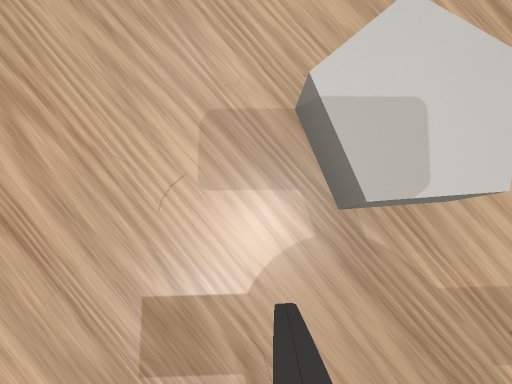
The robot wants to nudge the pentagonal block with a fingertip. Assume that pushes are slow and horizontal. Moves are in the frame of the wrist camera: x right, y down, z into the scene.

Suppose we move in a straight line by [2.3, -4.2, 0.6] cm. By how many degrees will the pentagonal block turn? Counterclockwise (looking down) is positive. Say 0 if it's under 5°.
0

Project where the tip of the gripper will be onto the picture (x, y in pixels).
[362, 158]
